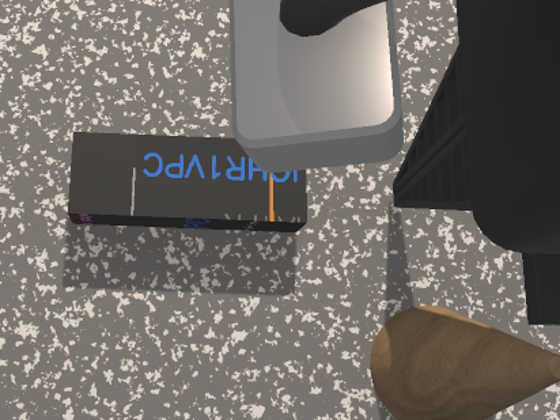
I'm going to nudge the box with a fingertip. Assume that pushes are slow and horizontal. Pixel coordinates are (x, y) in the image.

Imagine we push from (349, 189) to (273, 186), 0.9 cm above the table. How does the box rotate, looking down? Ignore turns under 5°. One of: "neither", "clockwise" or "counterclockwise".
neither
